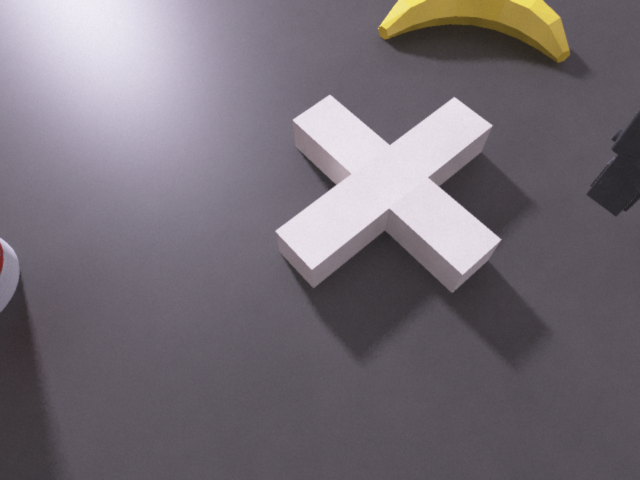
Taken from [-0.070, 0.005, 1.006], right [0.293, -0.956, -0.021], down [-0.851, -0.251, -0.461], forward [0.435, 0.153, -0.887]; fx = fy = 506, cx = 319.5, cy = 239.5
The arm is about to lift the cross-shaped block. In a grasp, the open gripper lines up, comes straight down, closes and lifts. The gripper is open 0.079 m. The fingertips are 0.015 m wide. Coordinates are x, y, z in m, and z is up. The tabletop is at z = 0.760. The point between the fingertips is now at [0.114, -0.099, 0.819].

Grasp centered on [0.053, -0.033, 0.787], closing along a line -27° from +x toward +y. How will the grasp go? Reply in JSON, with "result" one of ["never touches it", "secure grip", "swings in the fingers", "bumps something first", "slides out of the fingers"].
{"result": "never touches it"}
